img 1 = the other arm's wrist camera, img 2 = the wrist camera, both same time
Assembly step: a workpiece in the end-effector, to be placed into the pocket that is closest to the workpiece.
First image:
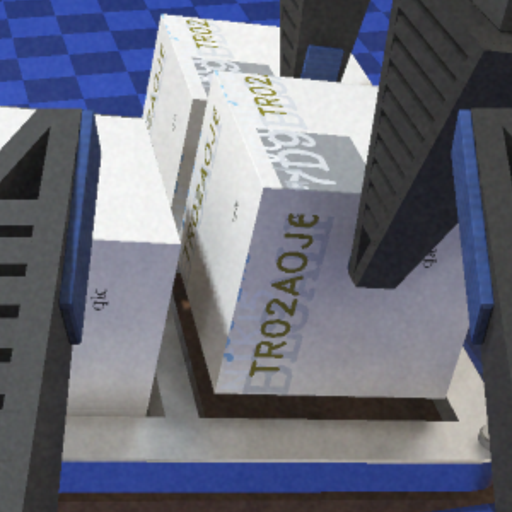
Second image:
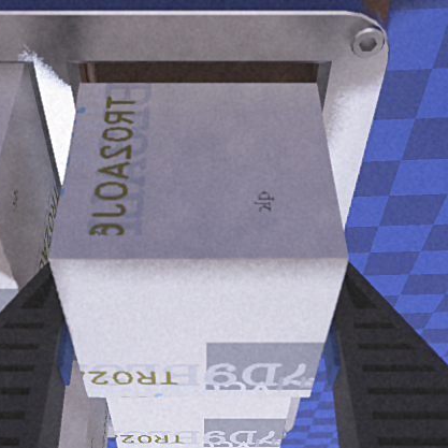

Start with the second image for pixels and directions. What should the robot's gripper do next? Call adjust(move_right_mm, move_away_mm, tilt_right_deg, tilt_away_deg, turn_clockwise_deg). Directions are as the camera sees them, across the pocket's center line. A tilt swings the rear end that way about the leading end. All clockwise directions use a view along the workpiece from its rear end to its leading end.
adjust(0.1, 0.0, 0, 0, 0)
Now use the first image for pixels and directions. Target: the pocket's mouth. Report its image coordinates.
(300, 335)
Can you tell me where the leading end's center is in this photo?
(303, 323)
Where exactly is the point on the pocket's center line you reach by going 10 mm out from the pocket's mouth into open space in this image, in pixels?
(310, 295)
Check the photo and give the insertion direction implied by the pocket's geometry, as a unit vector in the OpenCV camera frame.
[-0.21, 0.89, 0.41]
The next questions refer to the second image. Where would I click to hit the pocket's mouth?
(198, 159)
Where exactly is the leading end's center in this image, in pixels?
(198, 168)
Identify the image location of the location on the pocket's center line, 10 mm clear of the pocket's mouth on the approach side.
(198, 191)
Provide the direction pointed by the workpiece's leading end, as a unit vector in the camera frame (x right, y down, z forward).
[0.00, -0.78, 0.62]
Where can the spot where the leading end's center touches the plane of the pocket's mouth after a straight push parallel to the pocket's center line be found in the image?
(198, 159)
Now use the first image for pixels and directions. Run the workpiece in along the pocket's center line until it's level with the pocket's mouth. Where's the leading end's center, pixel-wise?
(300, 335)
